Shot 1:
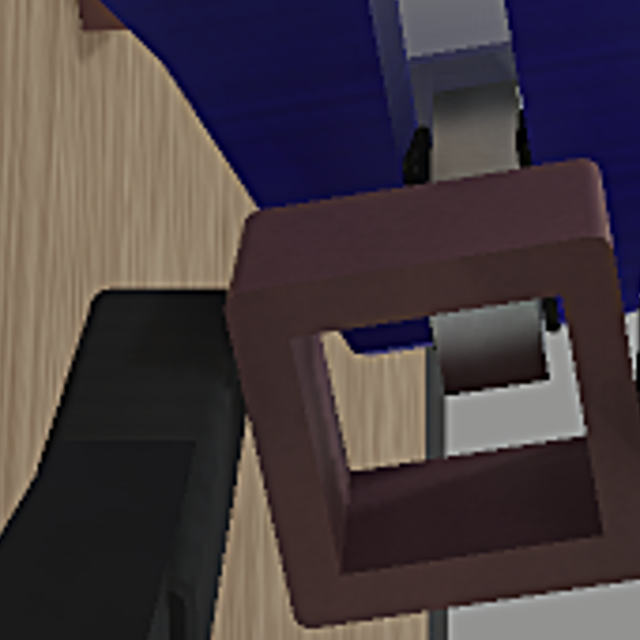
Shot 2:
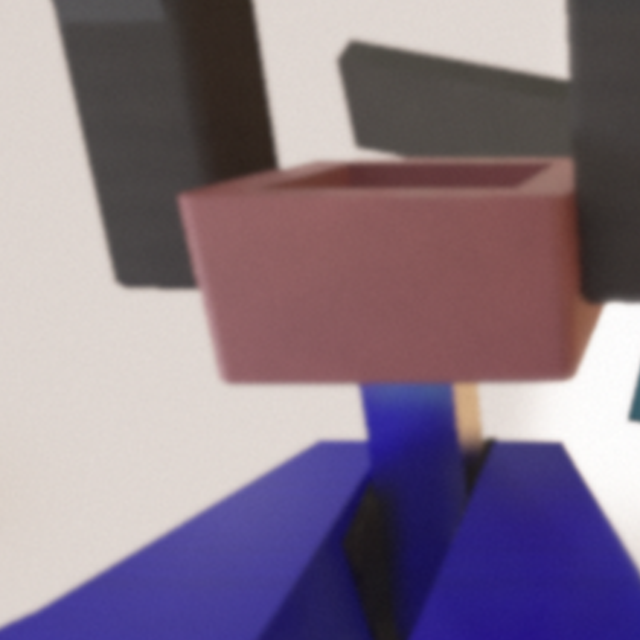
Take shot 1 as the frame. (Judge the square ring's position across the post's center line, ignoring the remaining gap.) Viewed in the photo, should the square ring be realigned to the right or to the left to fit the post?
Right
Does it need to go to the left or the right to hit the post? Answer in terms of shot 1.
right
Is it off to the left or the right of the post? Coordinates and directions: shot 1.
left
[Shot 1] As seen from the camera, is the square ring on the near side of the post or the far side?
near
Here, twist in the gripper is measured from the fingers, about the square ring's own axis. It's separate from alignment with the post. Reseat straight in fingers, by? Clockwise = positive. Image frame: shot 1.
+10°
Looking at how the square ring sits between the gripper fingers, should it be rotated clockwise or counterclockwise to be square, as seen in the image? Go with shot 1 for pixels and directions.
Clockwise
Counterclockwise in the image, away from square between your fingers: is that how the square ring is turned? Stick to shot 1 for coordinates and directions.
Yes
